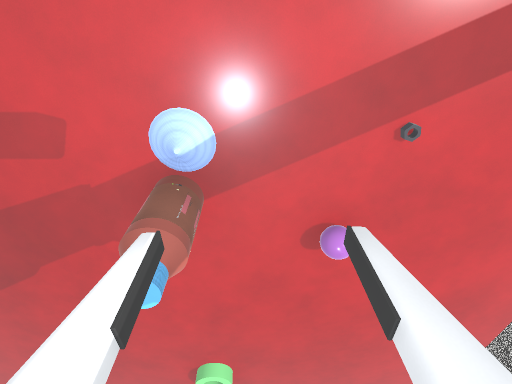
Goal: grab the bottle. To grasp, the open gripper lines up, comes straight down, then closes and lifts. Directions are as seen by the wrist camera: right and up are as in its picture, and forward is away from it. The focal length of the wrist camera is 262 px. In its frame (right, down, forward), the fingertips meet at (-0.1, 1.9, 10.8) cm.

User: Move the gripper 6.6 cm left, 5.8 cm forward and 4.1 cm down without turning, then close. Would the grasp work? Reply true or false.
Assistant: true

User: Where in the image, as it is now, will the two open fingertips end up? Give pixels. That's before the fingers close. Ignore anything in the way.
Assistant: (91, 288) and (210, 284)

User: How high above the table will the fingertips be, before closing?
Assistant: 9.5 cm
